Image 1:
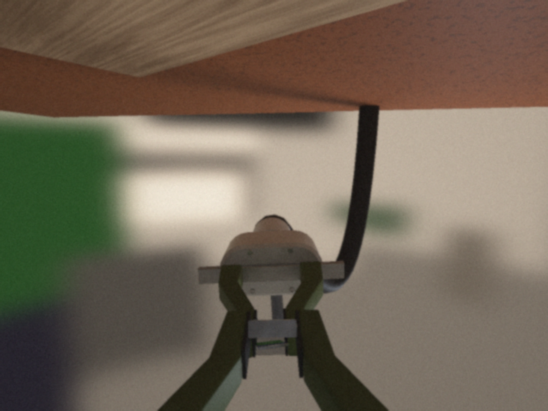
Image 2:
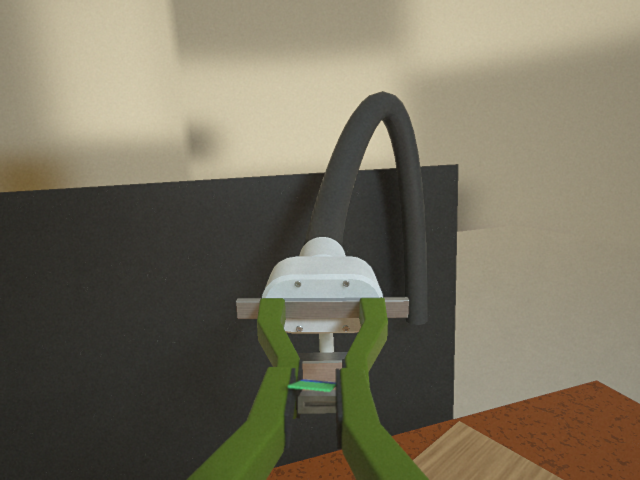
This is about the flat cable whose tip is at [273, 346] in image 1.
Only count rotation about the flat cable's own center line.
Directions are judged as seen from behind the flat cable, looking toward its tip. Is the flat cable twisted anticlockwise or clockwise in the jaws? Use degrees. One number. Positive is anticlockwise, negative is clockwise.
-4
